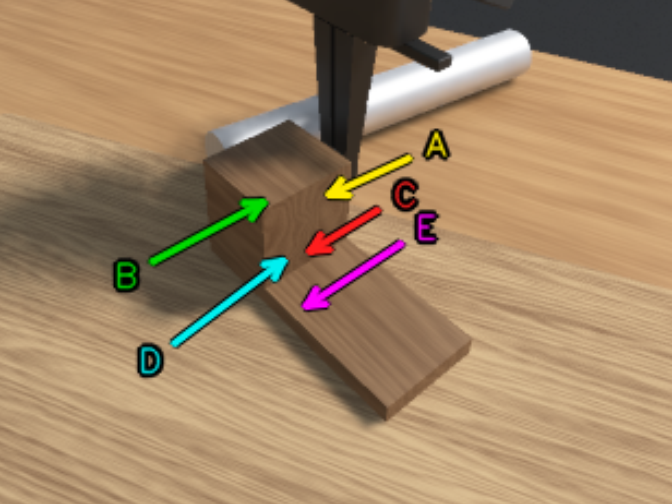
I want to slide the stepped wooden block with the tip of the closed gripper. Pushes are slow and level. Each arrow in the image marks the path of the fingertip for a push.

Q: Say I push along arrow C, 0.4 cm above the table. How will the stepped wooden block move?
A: It slides along with almost no turn.
